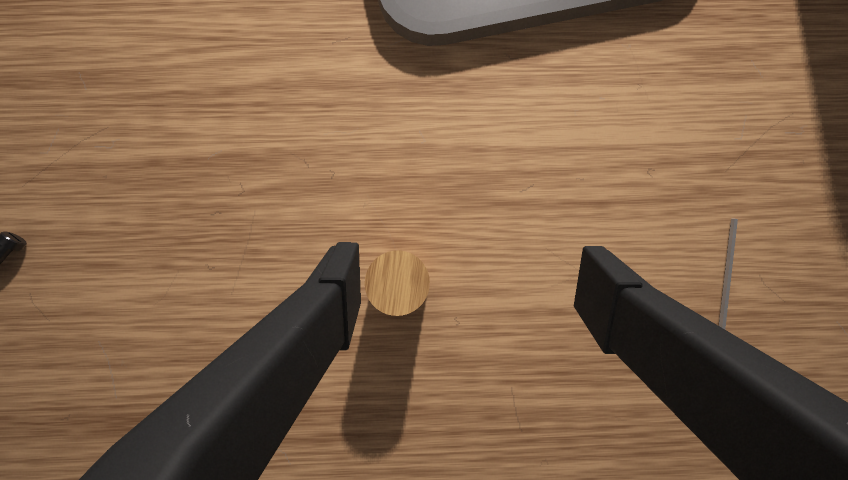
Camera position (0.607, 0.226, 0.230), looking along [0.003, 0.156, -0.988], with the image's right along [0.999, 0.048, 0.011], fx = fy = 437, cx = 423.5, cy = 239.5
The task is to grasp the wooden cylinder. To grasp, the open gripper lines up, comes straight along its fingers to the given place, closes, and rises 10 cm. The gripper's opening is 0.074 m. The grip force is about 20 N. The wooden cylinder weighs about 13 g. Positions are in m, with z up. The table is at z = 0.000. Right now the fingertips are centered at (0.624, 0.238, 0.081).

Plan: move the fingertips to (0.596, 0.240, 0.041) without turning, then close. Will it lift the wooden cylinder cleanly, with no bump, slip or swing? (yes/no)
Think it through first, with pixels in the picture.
Open fingertips: (309, 273) and (480, 276)
Their height above the table: 0.041 m
Way in: clear.
Between the pads: nothing. They close 0.004 m short of it.
Answer: no
